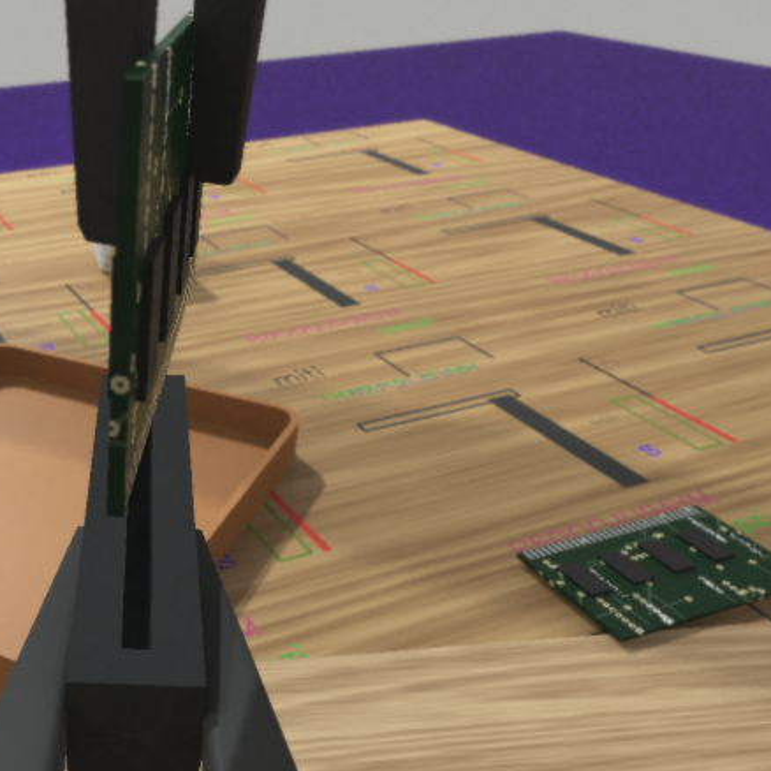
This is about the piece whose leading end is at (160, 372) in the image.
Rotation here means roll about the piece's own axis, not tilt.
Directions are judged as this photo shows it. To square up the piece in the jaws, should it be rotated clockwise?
yes

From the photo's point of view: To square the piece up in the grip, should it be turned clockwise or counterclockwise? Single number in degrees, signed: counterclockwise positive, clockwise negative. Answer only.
-17
